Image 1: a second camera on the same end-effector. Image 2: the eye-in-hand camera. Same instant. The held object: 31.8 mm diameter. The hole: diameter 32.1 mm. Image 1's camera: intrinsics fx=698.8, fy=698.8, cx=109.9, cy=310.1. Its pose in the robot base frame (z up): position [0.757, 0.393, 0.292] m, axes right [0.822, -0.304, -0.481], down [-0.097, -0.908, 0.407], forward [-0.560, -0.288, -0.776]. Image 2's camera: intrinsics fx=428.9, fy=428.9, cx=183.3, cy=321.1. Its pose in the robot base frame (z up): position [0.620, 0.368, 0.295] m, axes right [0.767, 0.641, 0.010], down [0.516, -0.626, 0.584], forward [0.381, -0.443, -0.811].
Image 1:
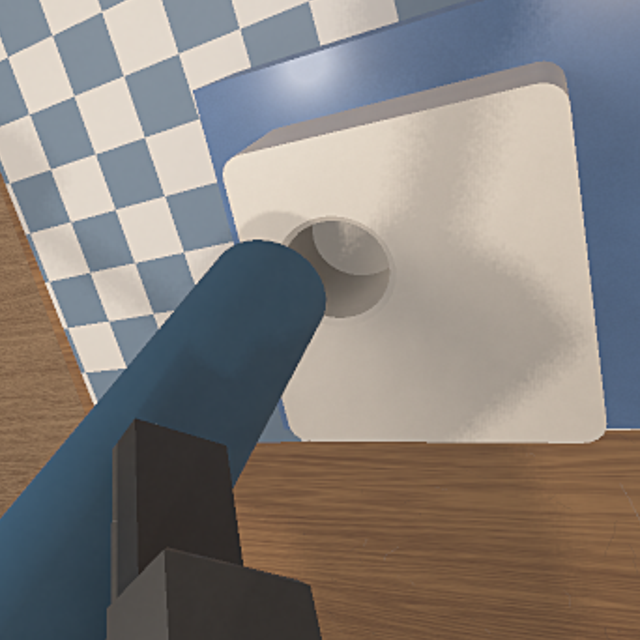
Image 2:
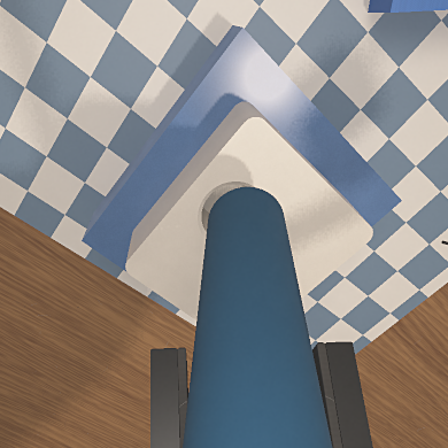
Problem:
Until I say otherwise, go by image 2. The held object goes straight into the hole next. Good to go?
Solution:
No. Swing the held object's rear end 6 degrees right, pivoting on its tip. Move the held object 5 mm left and 11 mm to the far side. Then guide it straight in.
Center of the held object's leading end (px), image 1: (266, 293)
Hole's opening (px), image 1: (333, 272)
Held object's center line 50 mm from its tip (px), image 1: (190, 406)
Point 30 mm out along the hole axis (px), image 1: (307, 313)
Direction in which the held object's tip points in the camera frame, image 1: [0.49, -0.50, 0.71]
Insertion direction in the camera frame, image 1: [0.48, -0.41, 0.78]
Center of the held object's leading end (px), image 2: (245, 223)
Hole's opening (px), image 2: (233, 217)
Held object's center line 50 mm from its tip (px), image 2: (248, 291)
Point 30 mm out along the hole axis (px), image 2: (240, 243)
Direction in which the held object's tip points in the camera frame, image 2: [0.09, -0.62, 0.78]
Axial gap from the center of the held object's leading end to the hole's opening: 37 mm
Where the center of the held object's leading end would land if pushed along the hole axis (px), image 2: (236, 193)
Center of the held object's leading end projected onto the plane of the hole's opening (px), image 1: (302, 247)
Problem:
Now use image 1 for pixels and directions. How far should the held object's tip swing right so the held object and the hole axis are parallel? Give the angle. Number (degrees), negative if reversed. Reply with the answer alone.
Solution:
-1
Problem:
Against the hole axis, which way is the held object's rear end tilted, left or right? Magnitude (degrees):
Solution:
Left, 1 degree
